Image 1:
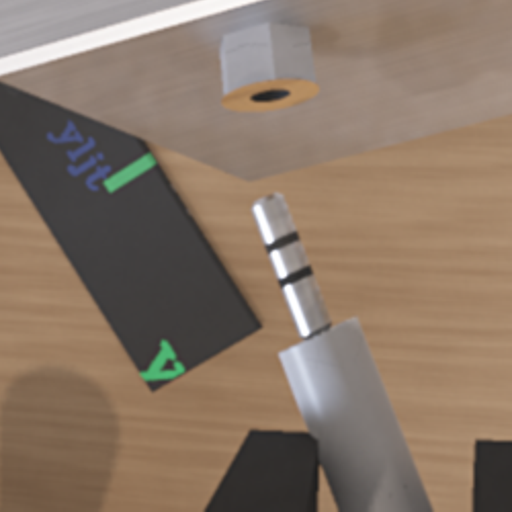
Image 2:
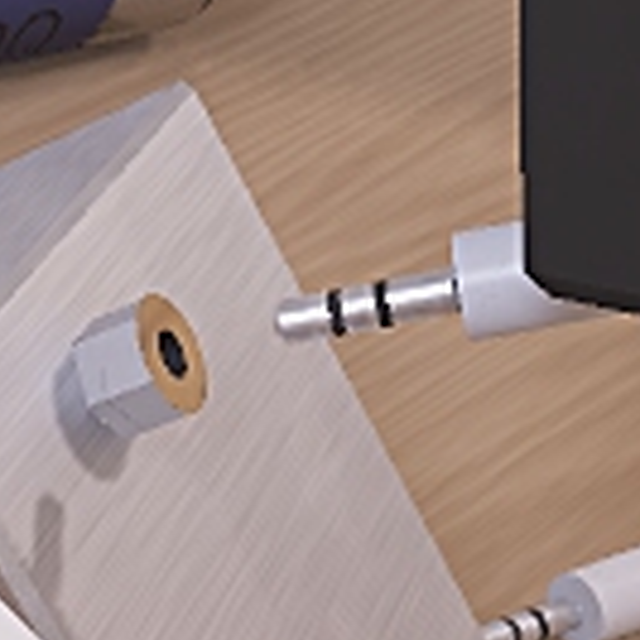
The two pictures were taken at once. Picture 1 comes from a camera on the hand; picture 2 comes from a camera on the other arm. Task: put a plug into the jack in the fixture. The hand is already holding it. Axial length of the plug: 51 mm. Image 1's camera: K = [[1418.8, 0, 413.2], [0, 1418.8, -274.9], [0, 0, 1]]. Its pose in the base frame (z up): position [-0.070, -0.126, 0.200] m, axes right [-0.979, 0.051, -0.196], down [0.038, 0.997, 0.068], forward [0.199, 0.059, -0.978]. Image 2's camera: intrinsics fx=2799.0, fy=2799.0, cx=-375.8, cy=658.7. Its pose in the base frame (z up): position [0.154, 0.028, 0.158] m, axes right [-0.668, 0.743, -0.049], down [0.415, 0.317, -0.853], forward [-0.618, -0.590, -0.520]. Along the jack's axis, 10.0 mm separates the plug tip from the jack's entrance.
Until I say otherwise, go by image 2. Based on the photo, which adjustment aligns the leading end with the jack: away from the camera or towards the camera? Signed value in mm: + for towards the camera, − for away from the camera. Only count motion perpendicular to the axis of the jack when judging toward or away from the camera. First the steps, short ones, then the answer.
Image 2: leading end at (277, 324), jack at (171, 354)
Image 1: leading end at (265, 197), jack at (270, 95)
Let g be the gap along the axis, d the offset away from image 2's camera, and s the offset downward in image 2
s ≈ 1.0 mm
In image 2 it looks 8.2 mm out along the axis: 0.9 g + 0.43 d = 8.2
In image 1 it looks -1.7 mm across the axis (right is positive): 0.99 d + 0.13 s = -1.7
Solving: g = 10.0 mm, d = -1.8 mm
Answer: -1.8
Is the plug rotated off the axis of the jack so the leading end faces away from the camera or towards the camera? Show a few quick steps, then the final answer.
If it were straight, the plug would be seen about 67° from end-on
It's seen about 81° from end-on
Its rear end leans 81 - 67 = 14° away from the camera, so its leading end points towards the camera
Answer: towards
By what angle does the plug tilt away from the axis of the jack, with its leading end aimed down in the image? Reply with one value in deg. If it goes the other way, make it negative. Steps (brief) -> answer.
Leading end at (277, 324)
10 mm back along its center line: (409, 298)
If it were straight, that would be at (394, 277)
The difference has a component of 25.7 px down in the image
At about 13.25 px/mm, that's 25.7 / 13.25 = 1.9 mm
Its rear end leans asin(1.9 / 10) = 11° that way, so its leading end points up in the image
Answer: -11
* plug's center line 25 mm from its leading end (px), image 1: (362, 448)
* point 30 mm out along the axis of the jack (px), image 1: (305, 408)
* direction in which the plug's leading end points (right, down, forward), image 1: [-0.40, -0.86, 0.31]
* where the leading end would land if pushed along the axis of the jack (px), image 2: (167, 369)
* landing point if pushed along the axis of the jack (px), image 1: (254, 101)
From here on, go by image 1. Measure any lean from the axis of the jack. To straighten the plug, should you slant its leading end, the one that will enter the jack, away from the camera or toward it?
away
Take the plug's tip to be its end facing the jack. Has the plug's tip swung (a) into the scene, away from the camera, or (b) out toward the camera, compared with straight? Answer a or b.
b
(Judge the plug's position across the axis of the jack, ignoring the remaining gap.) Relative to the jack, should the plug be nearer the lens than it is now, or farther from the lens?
Nearer
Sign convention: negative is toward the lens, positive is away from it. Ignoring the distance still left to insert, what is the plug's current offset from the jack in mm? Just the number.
1.2
